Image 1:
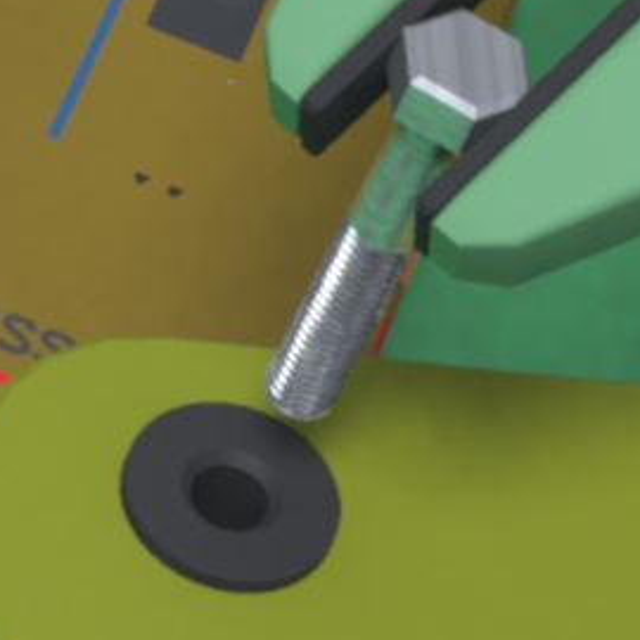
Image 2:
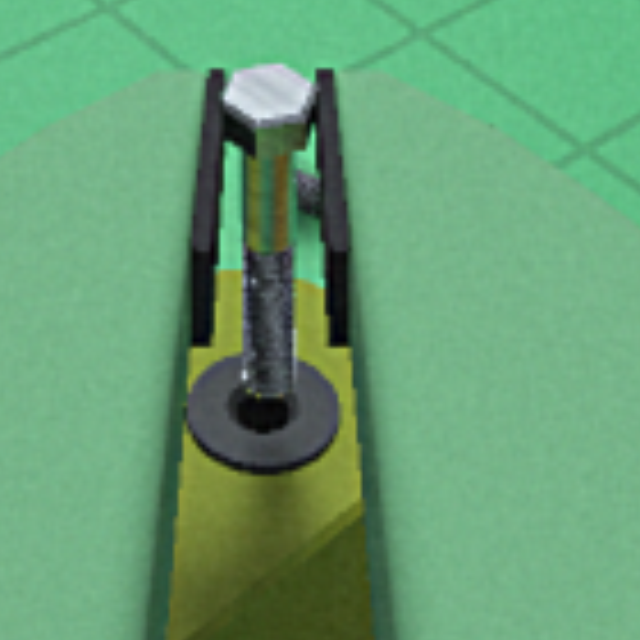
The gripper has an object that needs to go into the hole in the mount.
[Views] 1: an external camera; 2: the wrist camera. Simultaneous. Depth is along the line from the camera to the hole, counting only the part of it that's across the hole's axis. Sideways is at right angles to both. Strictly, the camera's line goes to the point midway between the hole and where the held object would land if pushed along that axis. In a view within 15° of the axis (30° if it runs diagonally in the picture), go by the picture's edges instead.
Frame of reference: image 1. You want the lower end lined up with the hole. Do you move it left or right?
left
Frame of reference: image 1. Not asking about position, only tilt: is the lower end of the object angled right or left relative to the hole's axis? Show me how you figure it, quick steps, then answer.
Lower end at (298, 392)
20 mm back along its center line: (416, 164)
If it were straight, that would be at (399, 157)
The difference has a component of 17.8 px right
At about 20.06 px/mm, that's 17.8 / 20.06 = 0.9 mm
Its top leans asin(0.9 / 20) = 3° that way, so its lower end points left
Answer: left
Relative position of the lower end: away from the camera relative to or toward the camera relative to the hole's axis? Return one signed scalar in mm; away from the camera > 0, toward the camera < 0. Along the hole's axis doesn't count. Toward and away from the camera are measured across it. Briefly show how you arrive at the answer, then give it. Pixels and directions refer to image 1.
Image 1: lower end at (298, 392), hole at (232, 490)
Image 2: lower end at (268, 379), hole at (263, 406)
Let g be the gap along the axis, d the offset away from image 1's camera, and s the offset to the right in image 1
s ≈ 1.1 mm
In image 1 it looks 6.2 mm out along the axis: 0.63 g + 0.78 d = 6.2
In image 2 it looks 2.0 mm out along the axis: 0.68 g - 0.66 d - 0.31 s = 2.0
Solving: g = 6.3 mm, d = 2.9 mm
Answer: +2.9
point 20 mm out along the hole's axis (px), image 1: (328, 264)
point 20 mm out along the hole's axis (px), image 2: (274, 215)
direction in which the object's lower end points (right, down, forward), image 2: [0.00, 0.81, 0.58]
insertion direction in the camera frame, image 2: [-0.04, 0.82, 0.57]
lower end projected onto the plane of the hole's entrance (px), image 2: (265, 437)
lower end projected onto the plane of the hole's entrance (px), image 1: (268, 460)
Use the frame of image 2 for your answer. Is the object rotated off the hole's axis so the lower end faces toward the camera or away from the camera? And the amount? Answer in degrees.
away, 1°
